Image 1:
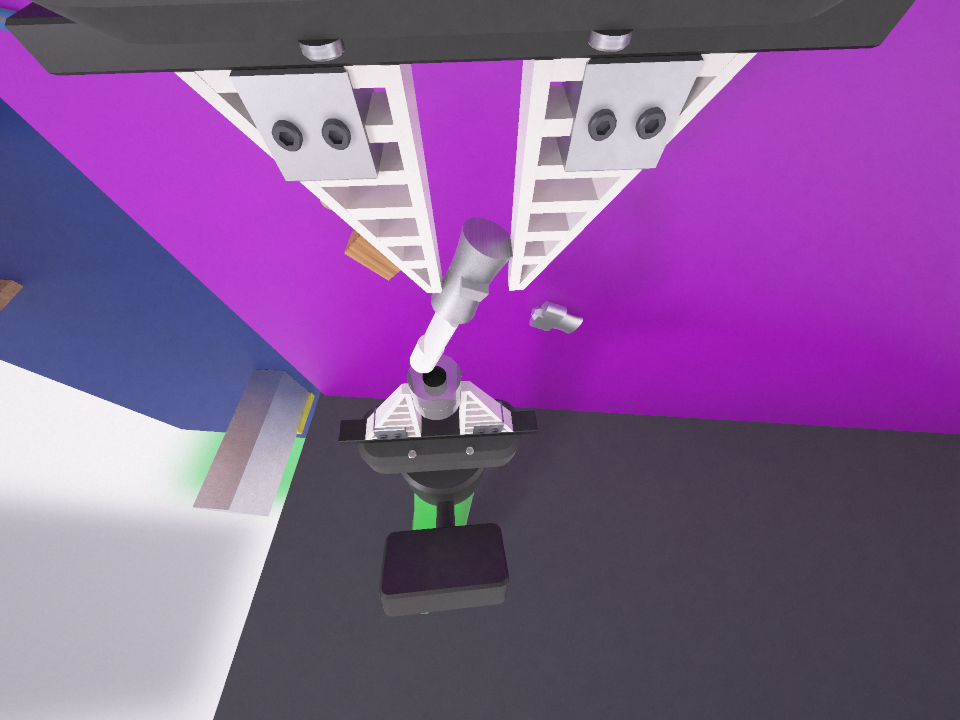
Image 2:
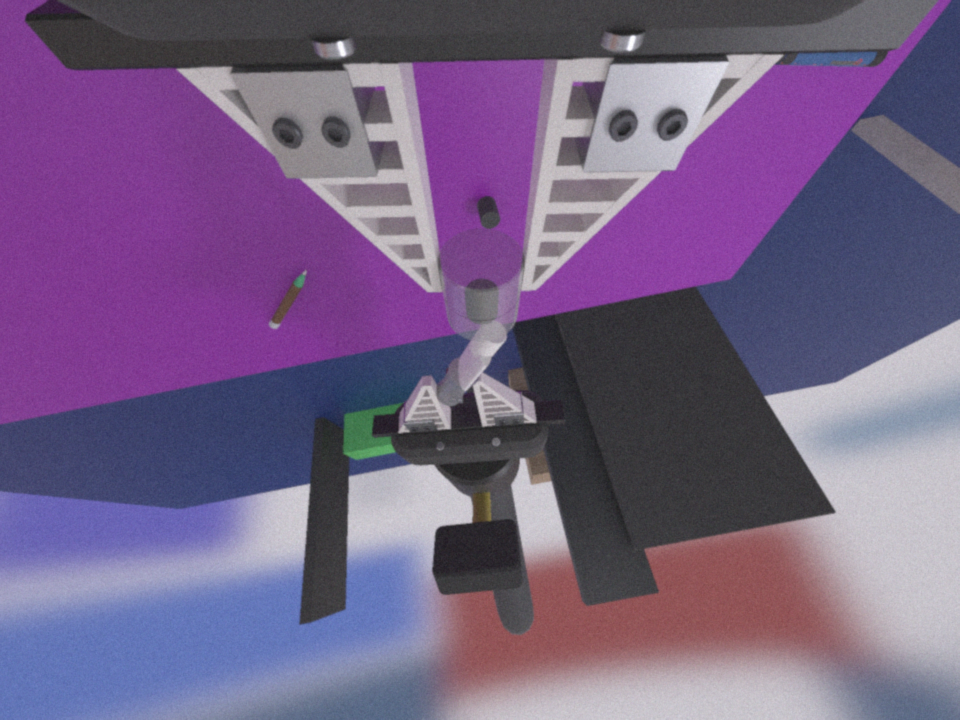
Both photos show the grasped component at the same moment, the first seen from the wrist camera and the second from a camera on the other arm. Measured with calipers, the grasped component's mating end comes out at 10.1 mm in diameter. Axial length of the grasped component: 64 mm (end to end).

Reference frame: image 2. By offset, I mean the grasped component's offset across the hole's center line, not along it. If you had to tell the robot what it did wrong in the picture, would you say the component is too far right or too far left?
I'd say it's too far right.

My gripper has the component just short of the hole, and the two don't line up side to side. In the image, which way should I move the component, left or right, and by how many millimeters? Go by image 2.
Left, 4.3 mm

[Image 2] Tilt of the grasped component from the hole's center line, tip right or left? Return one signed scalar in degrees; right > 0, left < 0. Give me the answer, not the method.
20

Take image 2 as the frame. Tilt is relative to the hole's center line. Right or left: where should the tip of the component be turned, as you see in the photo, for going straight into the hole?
left

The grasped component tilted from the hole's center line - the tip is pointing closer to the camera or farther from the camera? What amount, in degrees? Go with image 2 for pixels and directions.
Closer, 1 degree

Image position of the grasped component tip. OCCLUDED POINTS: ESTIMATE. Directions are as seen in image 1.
[422, 362]

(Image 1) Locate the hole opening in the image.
[434, 376]

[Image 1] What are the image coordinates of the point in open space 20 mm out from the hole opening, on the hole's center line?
[431, 352]

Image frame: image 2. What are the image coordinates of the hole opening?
[482, 311]

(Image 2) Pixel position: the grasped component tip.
[494, 331]

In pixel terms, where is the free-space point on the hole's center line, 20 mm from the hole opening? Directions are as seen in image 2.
[482, 343]

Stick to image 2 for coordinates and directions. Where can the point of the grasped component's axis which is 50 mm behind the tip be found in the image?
[456, 382]

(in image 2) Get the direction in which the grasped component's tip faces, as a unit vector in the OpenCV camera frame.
[0.33, -0.42, -0.84]

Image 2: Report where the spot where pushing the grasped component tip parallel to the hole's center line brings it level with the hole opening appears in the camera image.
[495, 311]

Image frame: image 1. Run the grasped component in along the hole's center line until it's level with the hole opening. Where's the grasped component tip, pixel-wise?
[424, 376]
